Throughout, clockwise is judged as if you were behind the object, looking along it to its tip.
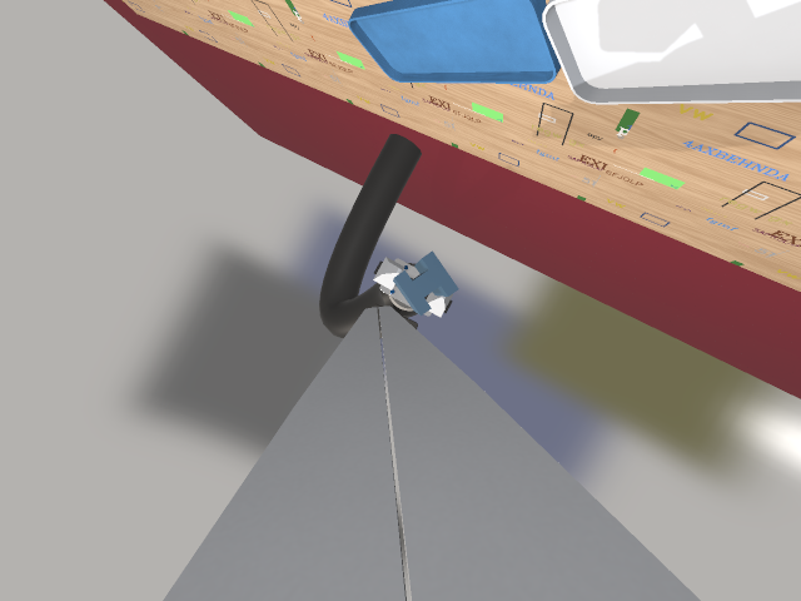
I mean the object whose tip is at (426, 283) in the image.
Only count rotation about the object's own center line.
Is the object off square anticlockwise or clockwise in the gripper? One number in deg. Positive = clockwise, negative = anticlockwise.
-26
